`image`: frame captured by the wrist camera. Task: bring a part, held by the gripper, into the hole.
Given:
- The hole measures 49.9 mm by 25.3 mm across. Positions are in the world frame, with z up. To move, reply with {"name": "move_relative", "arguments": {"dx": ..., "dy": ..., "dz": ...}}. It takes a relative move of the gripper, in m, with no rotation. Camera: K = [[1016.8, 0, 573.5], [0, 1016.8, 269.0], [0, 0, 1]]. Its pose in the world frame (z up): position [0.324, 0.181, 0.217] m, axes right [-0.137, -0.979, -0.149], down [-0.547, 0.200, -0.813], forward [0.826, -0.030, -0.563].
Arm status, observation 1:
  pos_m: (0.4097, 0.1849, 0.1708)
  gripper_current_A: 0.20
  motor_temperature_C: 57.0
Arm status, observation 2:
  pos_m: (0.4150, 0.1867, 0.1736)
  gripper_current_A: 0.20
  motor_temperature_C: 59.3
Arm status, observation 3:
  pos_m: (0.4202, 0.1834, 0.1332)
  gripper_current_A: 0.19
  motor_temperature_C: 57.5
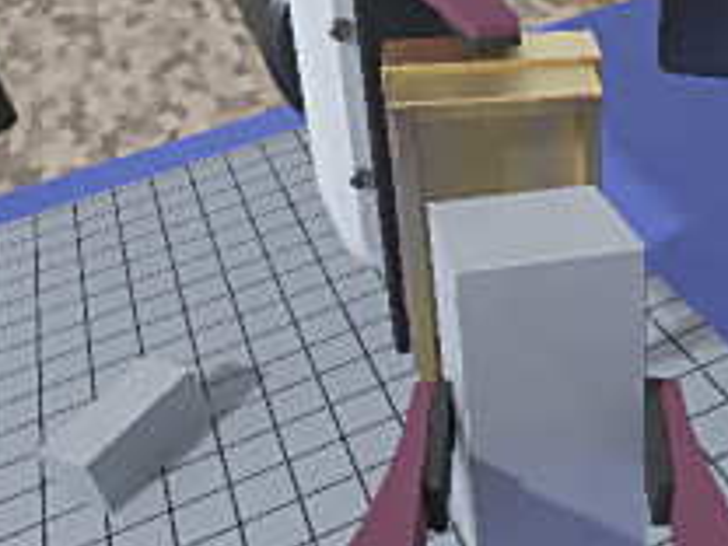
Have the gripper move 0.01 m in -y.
{"name": "move_relative", "arguments": {"dx": 0.0000, "dy": -0.0100, "dz": 0.0000}}
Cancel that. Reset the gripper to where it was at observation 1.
{"name": "move_relative", "arguments": {"dx": -0.0105, "dy": 0.0015, "dz": 0.0376}}
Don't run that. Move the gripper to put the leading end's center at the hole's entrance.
{"name": "move_relative", "arguments": {"dx": 0.0282, "dy": 0.0004, "dz": -0.0034}}
